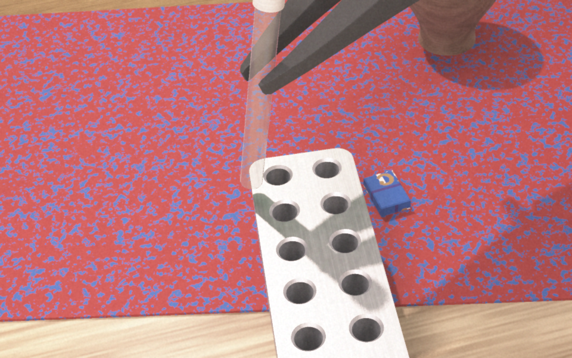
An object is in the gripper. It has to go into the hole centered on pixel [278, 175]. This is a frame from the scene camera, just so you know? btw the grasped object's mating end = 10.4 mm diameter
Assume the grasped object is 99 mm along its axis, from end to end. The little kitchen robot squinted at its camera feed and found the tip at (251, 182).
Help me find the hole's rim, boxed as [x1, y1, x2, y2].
[265, 166, 290, 183]
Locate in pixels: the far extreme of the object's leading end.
(250, 176)
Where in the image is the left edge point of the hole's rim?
(265, 176)
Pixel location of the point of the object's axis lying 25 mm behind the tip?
(255, 139)
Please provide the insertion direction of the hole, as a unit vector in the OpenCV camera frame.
[0.07, 0.71, 0.70]
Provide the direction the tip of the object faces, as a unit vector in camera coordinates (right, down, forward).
[-0.10, 0.76, 0.65]
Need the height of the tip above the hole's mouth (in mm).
7.4 mm
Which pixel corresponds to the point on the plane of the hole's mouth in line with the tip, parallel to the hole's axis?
(252, 193)
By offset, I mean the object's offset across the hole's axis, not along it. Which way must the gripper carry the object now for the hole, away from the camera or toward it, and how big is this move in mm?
Away from the camera, 10.5 mm.
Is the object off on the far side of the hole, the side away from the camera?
No
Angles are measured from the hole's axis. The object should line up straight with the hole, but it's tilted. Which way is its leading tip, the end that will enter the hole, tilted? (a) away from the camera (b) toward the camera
b
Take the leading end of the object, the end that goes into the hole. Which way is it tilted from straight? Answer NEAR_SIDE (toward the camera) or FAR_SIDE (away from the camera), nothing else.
NEAR_SIDE
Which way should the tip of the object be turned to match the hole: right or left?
Right
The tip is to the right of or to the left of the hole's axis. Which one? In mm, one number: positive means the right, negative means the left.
-12.8
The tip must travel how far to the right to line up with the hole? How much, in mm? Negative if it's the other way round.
+12.8
